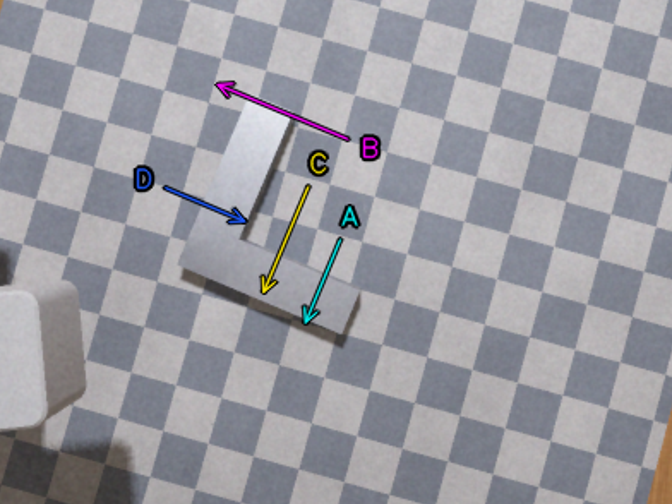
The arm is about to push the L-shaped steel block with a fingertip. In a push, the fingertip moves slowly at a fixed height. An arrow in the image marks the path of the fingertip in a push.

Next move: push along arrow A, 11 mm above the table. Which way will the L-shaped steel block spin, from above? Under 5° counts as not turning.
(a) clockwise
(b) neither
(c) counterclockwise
a
